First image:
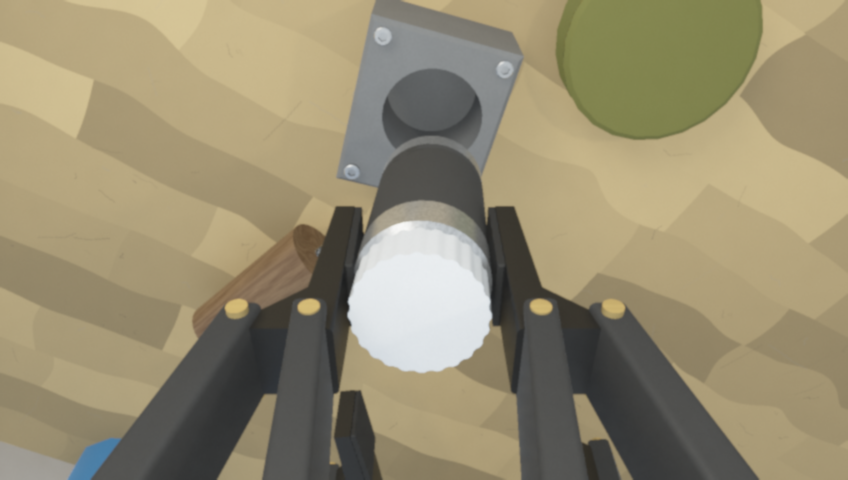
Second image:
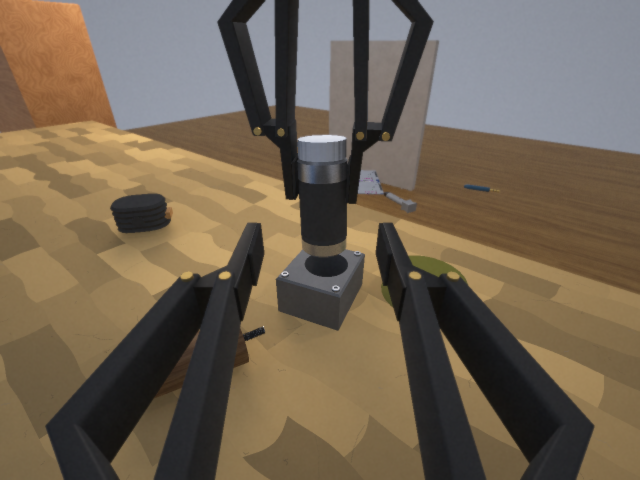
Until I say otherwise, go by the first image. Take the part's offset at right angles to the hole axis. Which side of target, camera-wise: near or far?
Far.
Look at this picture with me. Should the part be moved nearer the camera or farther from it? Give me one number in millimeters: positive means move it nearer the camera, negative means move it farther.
+14 mm
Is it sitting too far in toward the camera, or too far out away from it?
Too far out away from it
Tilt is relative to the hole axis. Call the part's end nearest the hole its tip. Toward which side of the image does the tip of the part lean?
Right
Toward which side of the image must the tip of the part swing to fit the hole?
Left
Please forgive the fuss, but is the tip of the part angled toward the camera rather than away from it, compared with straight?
No
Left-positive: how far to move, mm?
-1 mm
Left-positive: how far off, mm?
1 mm
